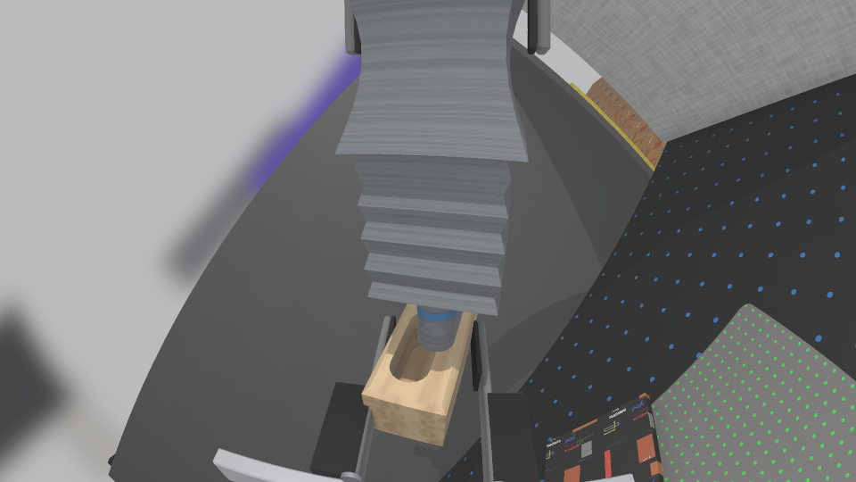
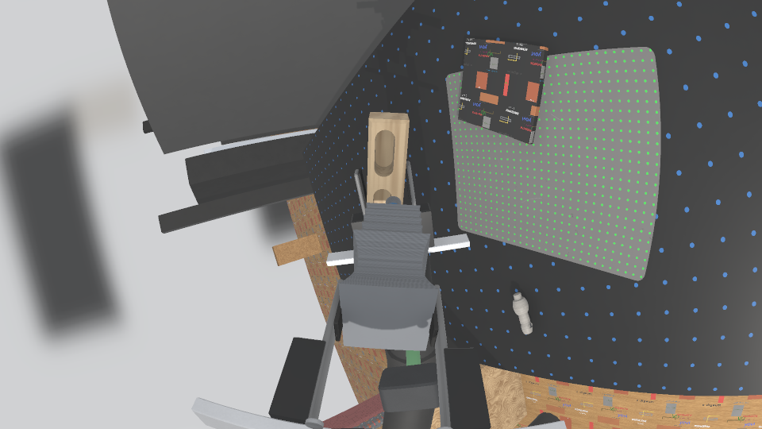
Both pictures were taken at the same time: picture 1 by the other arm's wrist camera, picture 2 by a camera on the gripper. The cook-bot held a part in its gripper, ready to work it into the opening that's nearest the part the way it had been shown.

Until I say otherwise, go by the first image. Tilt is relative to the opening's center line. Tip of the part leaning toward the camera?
Yes

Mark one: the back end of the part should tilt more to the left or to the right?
right
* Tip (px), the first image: (444,319)
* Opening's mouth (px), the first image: (419,343)
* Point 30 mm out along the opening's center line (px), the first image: (419,273)
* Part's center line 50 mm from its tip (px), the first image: (446,165)
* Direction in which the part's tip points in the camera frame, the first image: [0.01, 0.90, 0.44]
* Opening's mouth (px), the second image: (381,209)
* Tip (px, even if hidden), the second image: (392,215)
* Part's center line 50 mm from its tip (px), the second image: (390,256)
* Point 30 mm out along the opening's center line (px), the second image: (381,232)
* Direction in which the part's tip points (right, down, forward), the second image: [0.06, -0.46, 0.88]
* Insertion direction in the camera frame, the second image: [0.01, -0.52, 0.86]
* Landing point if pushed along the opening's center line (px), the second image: (392,207)
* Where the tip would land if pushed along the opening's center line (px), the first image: (442,344)
